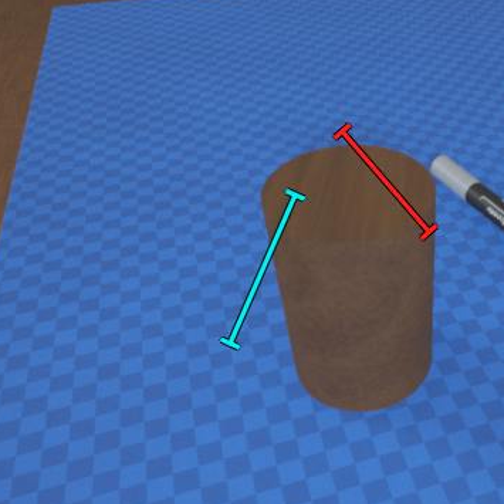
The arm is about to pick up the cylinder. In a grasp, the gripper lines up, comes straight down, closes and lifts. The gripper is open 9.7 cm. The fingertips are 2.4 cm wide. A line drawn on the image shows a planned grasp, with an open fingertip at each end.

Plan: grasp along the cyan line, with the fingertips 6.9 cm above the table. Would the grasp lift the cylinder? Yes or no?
No
